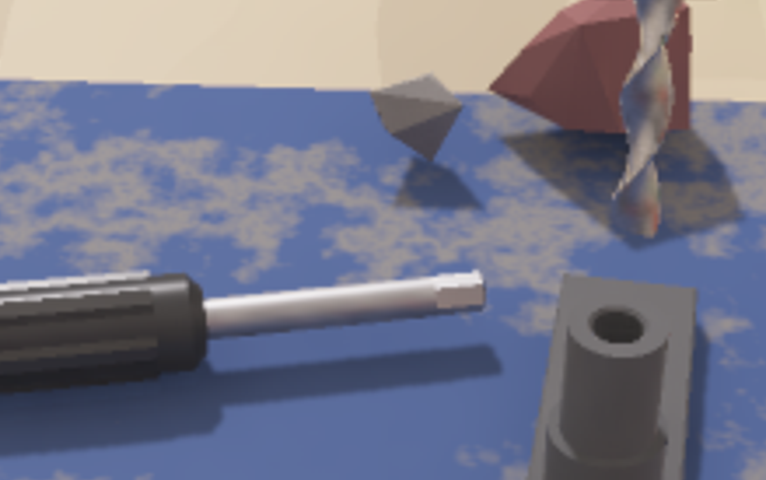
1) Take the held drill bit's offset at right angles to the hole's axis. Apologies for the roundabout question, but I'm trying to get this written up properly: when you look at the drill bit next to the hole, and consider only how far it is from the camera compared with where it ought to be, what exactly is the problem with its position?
It's too far from the camera
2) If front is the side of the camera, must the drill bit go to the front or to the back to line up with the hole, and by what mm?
To the front, 3.7 mm.
